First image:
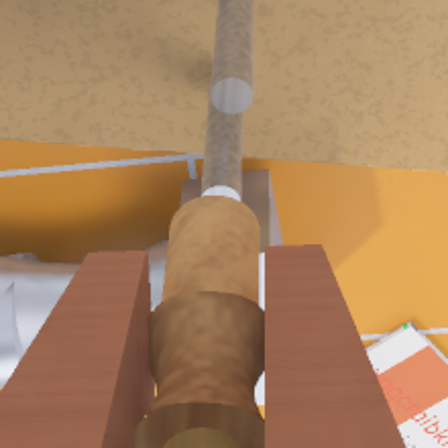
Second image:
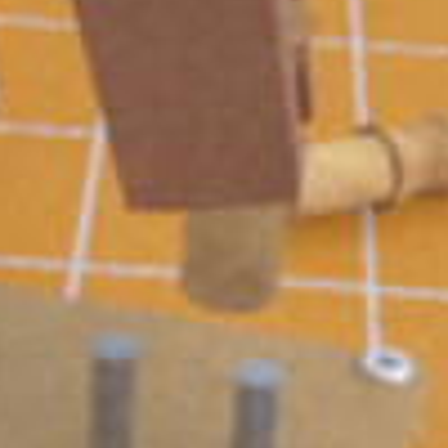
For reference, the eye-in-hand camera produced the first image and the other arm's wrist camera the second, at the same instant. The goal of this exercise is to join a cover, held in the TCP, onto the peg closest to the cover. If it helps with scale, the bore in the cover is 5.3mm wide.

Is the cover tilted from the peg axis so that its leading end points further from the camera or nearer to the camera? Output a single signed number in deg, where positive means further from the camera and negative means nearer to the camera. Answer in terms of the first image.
0
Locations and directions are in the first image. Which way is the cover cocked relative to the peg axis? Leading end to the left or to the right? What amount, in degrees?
0°
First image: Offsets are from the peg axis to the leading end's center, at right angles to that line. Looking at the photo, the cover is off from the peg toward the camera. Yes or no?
Yes
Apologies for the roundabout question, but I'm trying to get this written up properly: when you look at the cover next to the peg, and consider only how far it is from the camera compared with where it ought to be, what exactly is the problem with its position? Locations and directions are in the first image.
It's too close to the camera
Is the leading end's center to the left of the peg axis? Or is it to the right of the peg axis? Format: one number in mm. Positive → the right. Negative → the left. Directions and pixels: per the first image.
-0.5
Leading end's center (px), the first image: (214, 229)
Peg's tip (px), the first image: (220, 202)
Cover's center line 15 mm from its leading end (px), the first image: (209, 329)
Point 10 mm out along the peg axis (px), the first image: (217, 258)
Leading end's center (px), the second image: (228, 289)
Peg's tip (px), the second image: (260, 372)
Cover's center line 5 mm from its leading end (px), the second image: (232, 246)
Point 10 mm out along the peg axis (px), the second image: (267, 290)
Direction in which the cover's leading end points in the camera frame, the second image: [0.01, 0.77, 0.63]
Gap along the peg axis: 9.7 mm
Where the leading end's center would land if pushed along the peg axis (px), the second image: (222, 369)
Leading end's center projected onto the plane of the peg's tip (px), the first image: (217, 176)
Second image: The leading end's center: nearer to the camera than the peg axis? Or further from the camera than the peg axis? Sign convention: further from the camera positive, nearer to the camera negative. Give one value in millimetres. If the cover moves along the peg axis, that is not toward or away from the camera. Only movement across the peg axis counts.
0.0
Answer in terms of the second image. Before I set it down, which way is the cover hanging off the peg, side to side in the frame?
Left
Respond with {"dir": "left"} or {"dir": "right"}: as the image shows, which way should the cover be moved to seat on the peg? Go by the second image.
{"dir": "right"}
